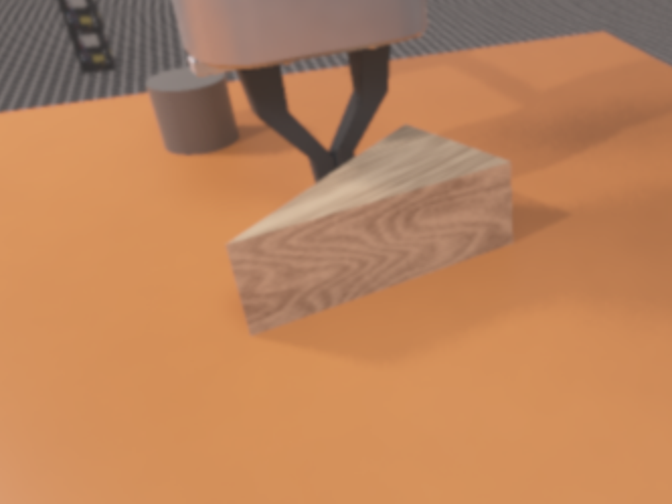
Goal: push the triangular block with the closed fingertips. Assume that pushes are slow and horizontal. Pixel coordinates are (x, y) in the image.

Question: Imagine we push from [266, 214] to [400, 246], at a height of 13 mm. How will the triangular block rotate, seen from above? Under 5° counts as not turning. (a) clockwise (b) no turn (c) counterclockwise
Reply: c
